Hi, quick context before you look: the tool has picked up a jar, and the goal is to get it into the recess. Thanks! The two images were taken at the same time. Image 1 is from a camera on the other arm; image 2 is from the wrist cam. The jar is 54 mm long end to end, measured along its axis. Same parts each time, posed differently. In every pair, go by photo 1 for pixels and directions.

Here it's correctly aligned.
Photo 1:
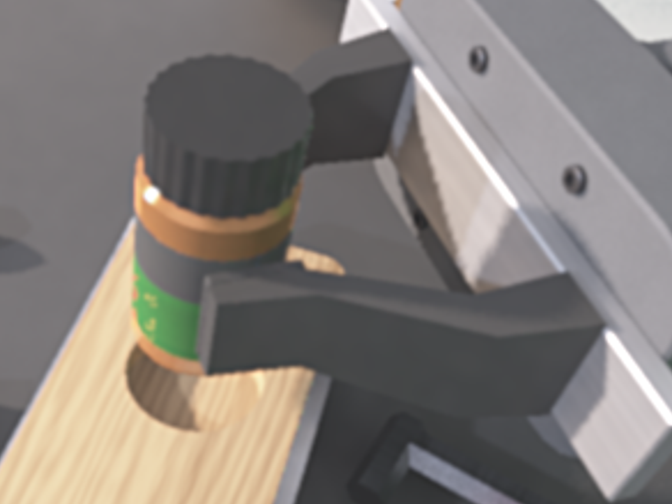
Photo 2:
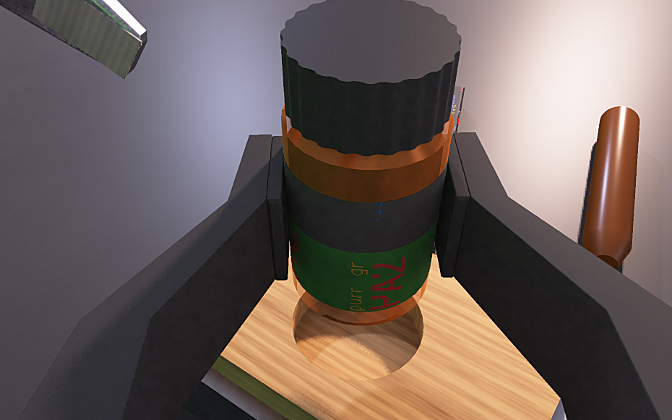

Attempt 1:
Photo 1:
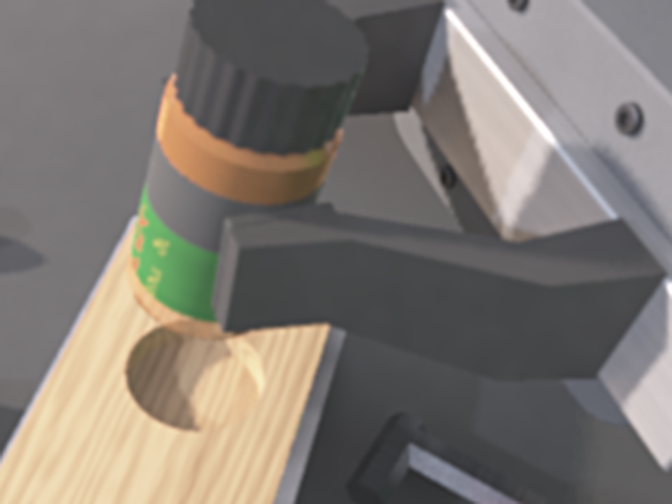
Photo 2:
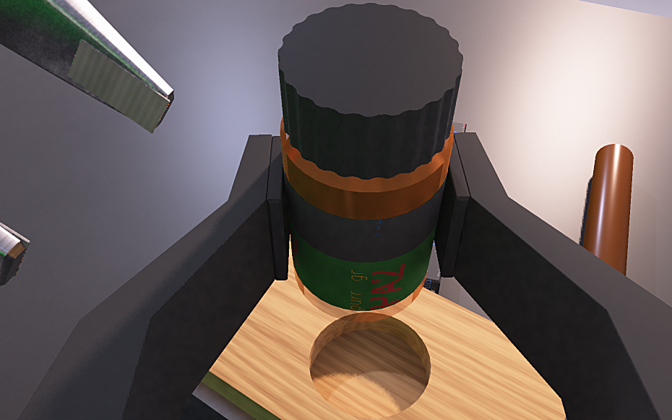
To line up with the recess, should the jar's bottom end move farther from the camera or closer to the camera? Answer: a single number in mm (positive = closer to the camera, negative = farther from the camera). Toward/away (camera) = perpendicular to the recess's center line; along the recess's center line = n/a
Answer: -3.8
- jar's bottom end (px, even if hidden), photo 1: [199, 288]
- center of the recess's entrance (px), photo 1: [194, 373]
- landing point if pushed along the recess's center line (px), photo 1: [187, 387]
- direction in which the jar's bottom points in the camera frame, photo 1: [-0.19, 0.64, 0.74]
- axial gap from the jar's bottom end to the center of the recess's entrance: 31.1 mm

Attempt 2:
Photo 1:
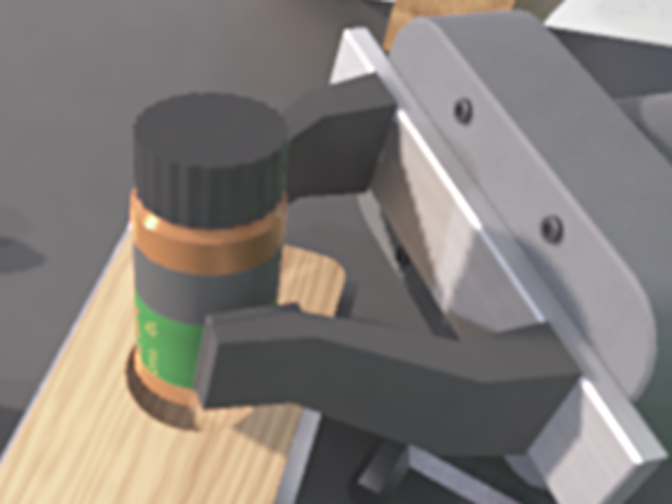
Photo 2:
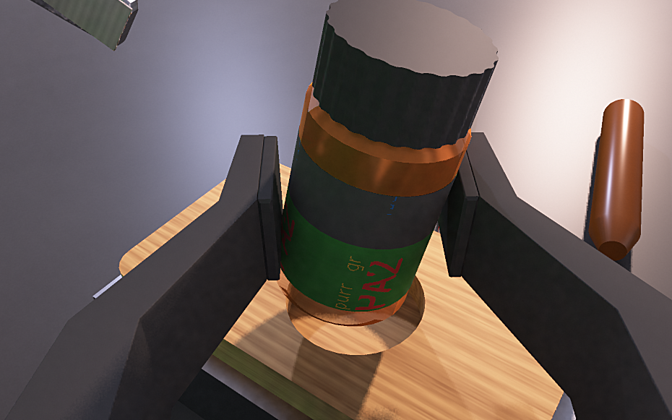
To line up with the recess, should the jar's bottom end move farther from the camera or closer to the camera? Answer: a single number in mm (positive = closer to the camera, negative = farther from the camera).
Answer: -2.8
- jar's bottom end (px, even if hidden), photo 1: [204, 366]
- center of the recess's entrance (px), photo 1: [194, 373]
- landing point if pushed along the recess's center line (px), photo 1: [201, 385]
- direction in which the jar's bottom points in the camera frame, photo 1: [0.00, 0.76, 0.65]
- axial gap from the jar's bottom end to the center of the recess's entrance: 6.5 mm
